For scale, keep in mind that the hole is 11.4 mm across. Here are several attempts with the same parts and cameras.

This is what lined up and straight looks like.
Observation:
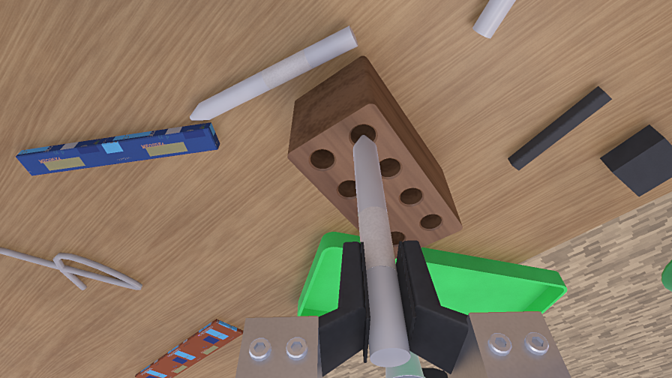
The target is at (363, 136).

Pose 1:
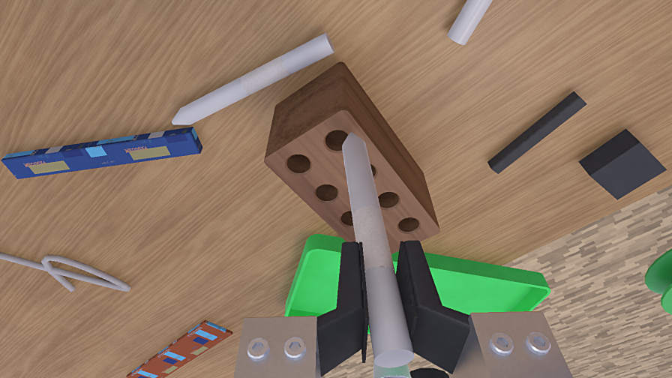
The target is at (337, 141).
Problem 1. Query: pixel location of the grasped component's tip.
(351, 134)

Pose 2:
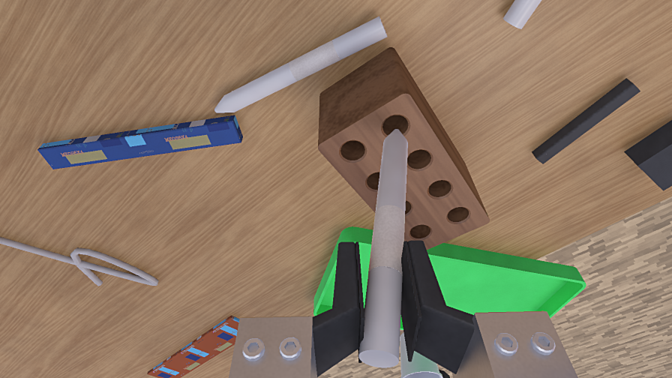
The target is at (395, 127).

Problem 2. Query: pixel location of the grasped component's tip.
(396, 131)

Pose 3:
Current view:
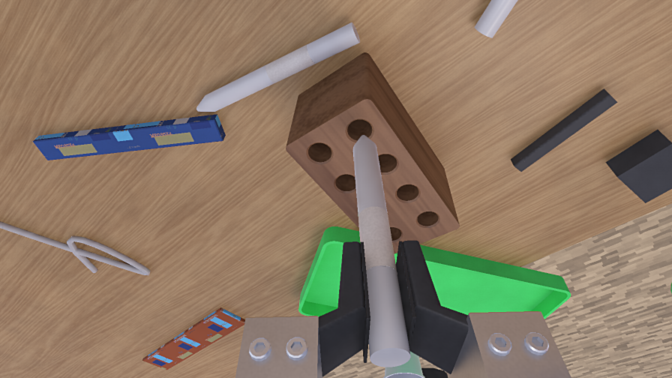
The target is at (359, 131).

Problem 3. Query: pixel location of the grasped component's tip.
(363, 137)

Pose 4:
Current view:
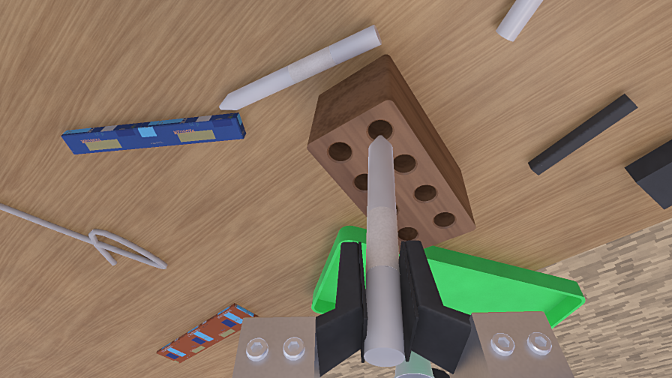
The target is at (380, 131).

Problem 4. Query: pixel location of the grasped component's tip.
(380, 137)

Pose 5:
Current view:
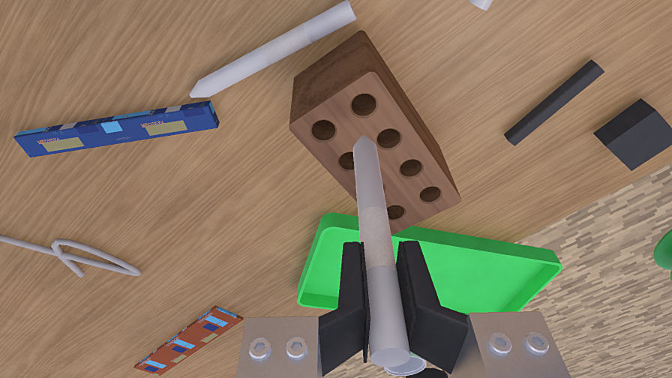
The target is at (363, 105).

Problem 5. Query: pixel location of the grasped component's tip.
(363, 137)

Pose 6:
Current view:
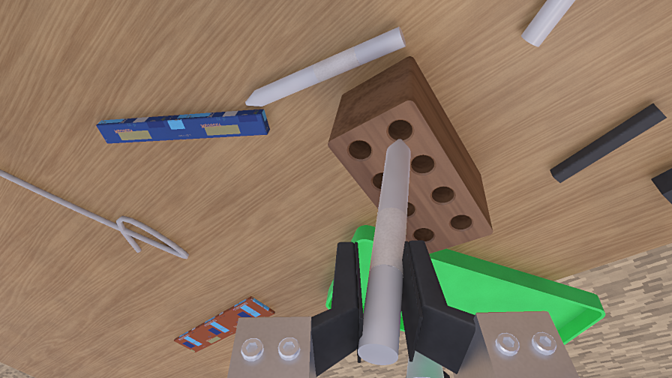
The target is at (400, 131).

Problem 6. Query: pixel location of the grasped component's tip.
(399, 141)

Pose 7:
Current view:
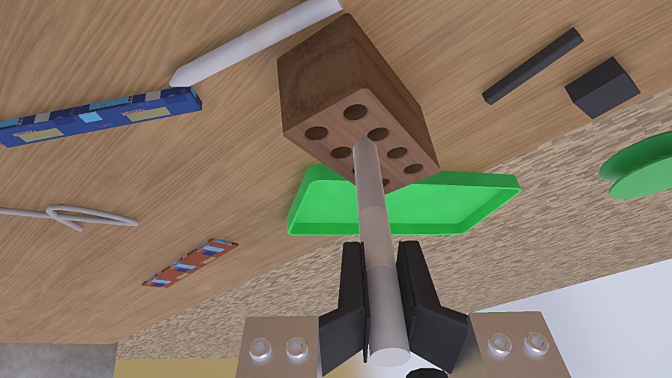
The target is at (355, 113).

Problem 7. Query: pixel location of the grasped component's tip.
(363, 137)
